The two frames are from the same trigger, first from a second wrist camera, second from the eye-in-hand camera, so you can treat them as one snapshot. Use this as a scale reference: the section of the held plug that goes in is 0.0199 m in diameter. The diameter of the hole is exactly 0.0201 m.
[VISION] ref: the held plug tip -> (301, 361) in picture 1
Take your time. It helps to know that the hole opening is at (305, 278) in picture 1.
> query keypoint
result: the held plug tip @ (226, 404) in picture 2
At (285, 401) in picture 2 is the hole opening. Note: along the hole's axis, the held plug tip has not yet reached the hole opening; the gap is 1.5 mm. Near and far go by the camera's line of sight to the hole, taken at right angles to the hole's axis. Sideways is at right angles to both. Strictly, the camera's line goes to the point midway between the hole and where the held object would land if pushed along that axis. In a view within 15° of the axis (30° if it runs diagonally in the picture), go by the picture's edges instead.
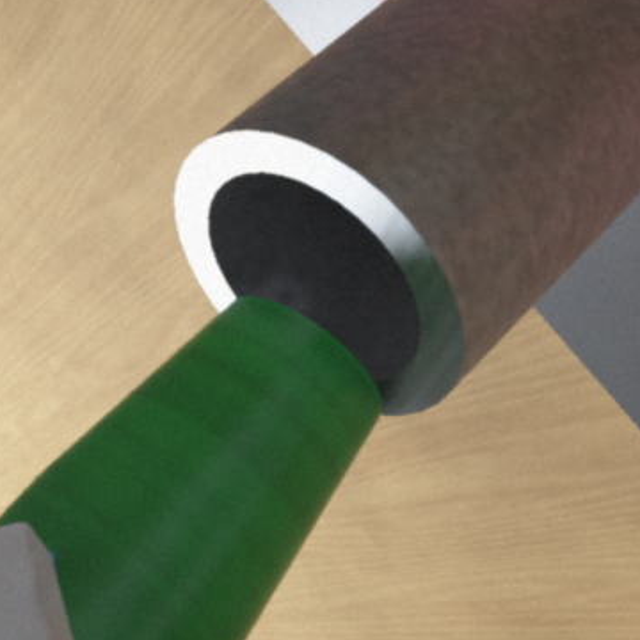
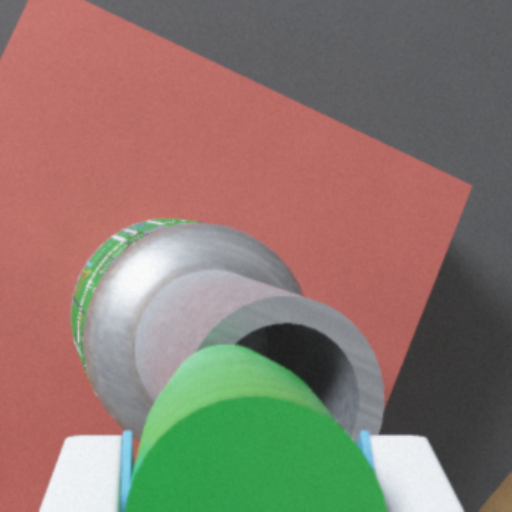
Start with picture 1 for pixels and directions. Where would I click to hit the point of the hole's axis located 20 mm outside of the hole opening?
(134, 434)

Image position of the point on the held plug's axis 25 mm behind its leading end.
(109, 591)

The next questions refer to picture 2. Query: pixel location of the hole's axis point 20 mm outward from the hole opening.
(339, 441)

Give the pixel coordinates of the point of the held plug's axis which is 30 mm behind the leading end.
(243, 477)

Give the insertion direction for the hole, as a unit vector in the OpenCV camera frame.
[-0.18, 0.06, 0.98]

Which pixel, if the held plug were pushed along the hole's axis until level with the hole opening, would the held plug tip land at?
(223, 402)

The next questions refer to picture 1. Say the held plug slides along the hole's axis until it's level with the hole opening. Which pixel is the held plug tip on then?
(312, 350)

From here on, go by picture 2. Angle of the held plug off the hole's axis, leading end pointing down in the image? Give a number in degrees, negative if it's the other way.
0

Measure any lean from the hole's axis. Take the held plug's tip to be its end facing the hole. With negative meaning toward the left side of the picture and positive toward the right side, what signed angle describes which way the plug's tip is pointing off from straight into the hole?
+10°

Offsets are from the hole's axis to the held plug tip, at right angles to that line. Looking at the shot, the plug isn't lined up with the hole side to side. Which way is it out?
Left

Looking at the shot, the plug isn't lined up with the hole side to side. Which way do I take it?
Right
